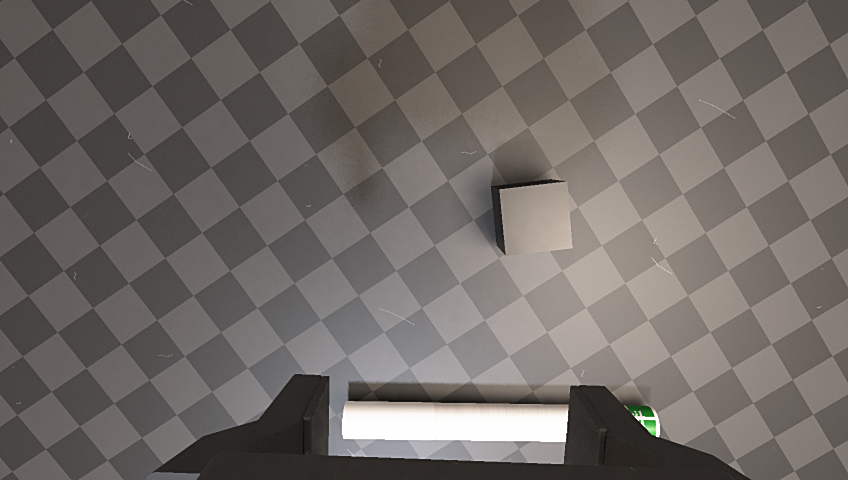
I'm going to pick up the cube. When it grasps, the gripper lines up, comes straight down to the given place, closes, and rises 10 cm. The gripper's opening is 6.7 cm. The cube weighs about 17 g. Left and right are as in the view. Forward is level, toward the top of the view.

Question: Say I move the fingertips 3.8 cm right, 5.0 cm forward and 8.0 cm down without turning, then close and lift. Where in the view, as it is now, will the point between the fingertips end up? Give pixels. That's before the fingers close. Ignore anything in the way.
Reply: (530, 214)

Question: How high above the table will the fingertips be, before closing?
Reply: 1.3 cm

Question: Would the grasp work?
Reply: Yes.
